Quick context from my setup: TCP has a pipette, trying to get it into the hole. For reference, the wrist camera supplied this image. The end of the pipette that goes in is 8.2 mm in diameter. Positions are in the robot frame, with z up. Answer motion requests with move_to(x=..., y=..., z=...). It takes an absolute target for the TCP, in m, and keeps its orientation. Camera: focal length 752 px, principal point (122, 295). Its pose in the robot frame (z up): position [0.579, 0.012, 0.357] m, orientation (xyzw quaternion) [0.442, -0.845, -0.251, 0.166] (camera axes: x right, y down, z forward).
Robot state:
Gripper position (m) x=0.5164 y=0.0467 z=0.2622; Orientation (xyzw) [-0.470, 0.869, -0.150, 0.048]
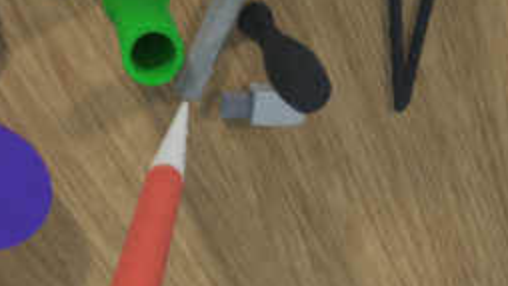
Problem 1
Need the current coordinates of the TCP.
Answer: x=0.5164 y=0.0467 z=0.2622
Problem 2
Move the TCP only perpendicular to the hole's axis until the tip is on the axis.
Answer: move_to(x=0.5254, y=0.0489, z=0.2622)
